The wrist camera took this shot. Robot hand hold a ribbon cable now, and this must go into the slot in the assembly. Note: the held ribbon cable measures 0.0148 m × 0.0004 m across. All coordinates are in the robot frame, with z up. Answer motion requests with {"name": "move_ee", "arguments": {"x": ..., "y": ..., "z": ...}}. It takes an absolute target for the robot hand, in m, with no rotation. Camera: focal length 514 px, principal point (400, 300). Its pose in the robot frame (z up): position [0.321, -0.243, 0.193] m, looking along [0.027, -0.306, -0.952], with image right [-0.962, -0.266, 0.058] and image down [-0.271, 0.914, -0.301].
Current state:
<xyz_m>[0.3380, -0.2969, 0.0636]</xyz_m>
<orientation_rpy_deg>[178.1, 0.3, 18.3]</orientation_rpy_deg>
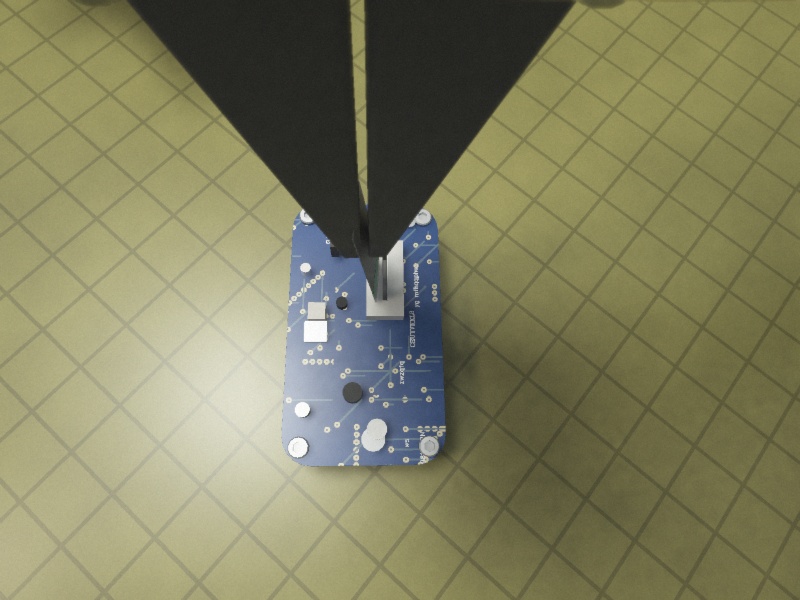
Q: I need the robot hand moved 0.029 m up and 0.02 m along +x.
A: {"name": "move_ee", "arguments": {"x": 0.3580, "y": -0.2969, "z": 0.0926}}
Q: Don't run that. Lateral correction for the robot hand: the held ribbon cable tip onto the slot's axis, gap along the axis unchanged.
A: {"name": "move_ee", "arguments": {"x": 0.3360, "y": -0.2989, "z": 0.0636}}
